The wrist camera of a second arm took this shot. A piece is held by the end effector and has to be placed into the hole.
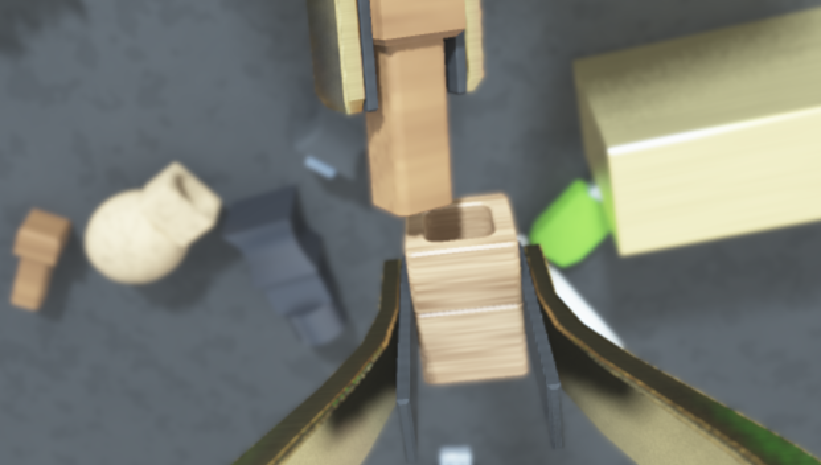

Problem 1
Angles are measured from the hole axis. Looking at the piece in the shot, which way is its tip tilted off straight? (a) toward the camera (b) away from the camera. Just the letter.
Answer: a
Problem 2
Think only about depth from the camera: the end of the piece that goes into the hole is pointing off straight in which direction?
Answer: Toward the camera
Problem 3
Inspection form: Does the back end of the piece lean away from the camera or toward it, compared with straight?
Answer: The back end leans 9° away from the camera.
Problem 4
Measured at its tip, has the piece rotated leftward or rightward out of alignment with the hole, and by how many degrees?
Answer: Leftward, 3°
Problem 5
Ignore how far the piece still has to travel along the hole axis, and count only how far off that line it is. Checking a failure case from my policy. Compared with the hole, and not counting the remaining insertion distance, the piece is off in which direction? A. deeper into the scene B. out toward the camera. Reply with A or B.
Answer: B
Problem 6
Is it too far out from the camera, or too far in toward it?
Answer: Too far in toward the camera, 3 mm.
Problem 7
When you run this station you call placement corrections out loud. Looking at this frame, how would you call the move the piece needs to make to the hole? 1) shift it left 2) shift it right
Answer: 2
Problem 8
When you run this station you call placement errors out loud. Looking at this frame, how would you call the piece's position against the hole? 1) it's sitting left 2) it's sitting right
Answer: 1
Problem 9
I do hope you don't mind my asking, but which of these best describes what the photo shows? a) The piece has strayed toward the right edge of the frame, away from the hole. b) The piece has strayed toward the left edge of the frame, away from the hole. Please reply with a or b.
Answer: b
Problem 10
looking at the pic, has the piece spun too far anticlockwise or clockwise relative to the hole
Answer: anticlockwise
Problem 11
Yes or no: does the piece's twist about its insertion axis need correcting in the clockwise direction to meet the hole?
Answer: Yes
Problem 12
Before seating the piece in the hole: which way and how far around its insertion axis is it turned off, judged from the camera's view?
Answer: counterclockwise 33°
